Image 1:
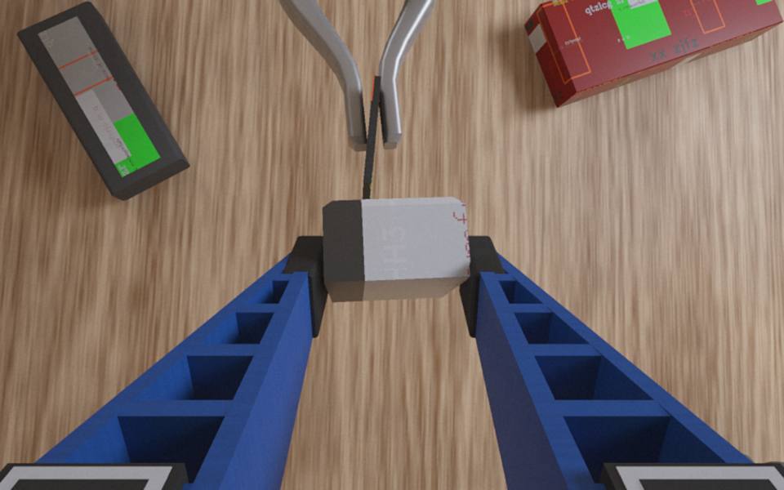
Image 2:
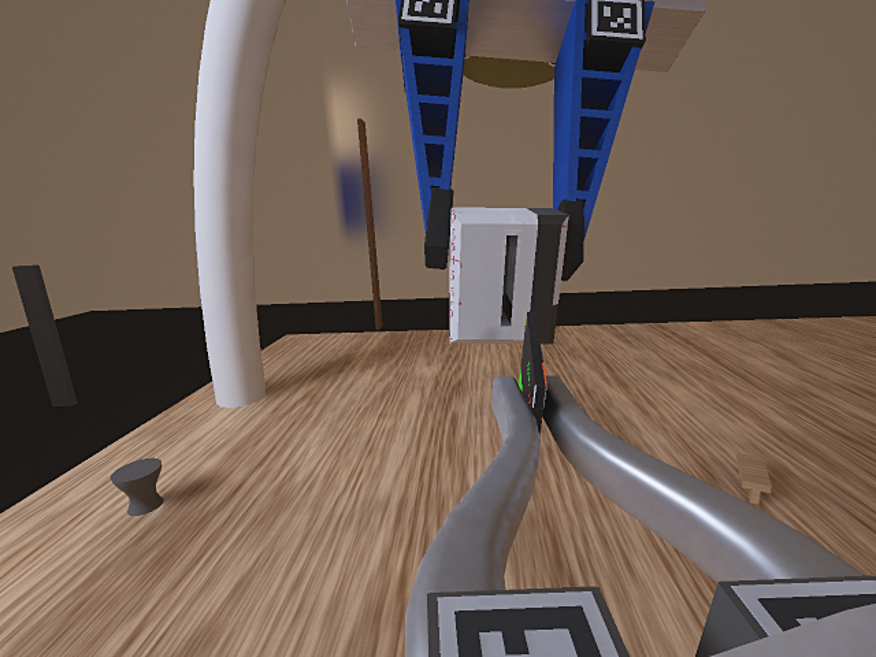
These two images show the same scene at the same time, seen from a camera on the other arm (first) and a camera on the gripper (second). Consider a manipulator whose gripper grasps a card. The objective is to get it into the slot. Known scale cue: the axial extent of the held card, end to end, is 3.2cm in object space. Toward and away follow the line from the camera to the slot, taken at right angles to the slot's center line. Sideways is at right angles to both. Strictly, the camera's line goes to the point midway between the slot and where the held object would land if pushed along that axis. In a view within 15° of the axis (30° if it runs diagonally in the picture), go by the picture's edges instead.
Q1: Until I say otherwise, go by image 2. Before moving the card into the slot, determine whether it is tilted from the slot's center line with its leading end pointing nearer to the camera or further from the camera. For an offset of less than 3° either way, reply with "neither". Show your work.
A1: Leading end at (526, 353)
20 mm back along its center line: (530, 400)
If it were straight, that would be at (544, 393)
The difference has a component of 1.4 px further from the camera
At about 4.01 px/mm, that's 1.4 / 4.01 = 0.3 mm
Its back end leans asin(0.3 / 20) = 1° that way, so its leading end points nearer to the camera
Answer: neither

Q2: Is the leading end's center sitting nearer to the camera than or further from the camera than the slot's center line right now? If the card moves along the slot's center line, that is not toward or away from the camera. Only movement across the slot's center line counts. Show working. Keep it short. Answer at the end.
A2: Image 2: leading end at (526, 353), slot at (508, 282)
Image 1: leading end at (366, 201), slot at (386, 218)
Let g be the gap along the axis, d the offset away from image 2's camera, and s the offset to the right in image 2
s ≈ -4.0 mm
In image 2 it looks 18.2 mm out along the axis: 0.31 g + 0.95 d + 0.05 s = 18.2
In image 1 it looks 4.7 mm out along the axis: 0.96 g - 0.22 d + 0.14 s = 4.7
Solving: g = 9.2 mm, d = 16.4 mm
Answer: further

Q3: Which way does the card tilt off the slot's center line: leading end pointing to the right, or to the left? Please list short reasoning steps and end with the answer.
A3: Leading end at (526, 353)
20 mm back along its center line: (530, 400)
If it were straight, that would be at (544, 393)
The difference has a component of 15.0 px to the left
At about 4.68 px/mm, that's 15.0 / 4.68 = 3.2 mm
Its back end leans asin(3.2 / 20) = 9° that way, so its leading end points to the right
Answer: right
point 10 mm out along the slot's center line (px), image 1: (384, 178)
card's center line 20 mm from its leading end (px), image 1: (372, 137)
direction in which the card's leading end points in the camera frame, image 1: [-0.07, 0.95, -0.31]
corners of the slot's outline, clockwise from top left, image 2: (506, 235), (517, 235), (510, 326), (500, 326)
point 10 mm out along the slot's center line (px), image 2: (515, 294)
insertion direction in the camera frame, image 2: [0.00, -0.37, 0.93]
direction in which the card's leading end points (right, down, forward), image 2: [0.14, -0.45, 0.88]
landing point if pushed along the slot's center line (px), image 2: (520, 339)
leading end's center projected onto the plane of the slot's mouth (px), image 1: (367, 235)
